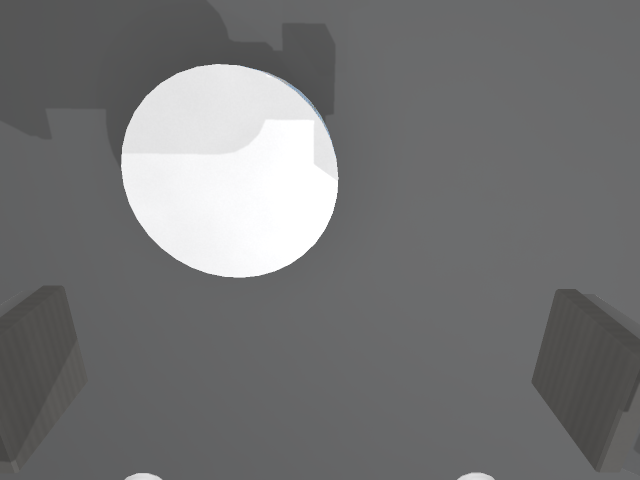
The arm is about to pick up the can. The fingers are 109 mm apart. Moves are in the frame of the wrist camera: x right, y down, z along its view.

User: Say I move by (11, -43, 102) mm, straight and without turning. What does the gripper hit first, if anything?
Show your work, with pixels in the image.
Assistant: Path of the gripper's tip: (312, 336) to (339, 198)
Height above the table: 111 mm to 0 mm
After 77 mm, a finger hits the can at (194, 249).
Answer: The can

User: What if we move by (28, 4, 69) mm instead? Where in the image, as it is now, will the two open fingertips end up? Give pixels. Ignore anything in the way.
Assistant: (249, 304) and (514, 306)

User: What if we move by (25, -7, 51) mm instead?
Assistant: (233, 282) and (530, 285)

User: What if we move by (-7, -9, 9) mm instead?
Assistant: (70, 289) and (493, 292)
